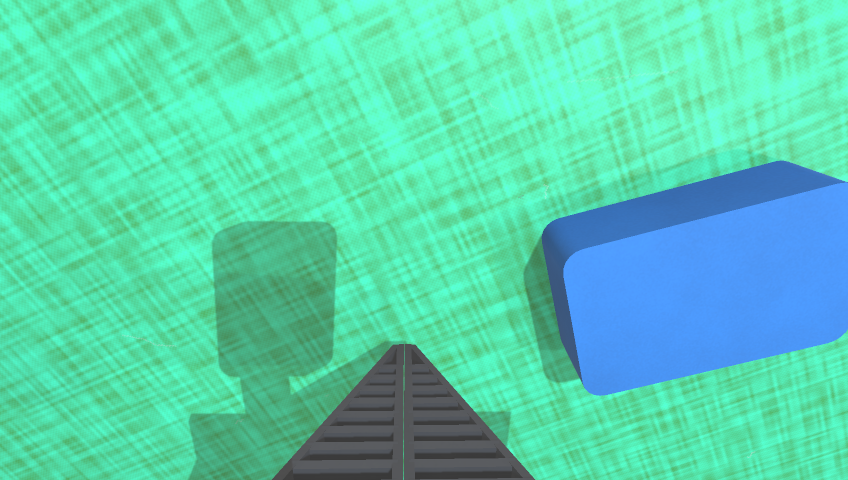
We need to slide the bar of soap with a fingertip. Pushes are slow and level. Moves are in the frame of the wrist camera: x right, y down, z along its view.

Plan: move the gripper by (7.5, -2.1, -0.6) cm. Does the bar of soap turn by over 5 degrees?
No
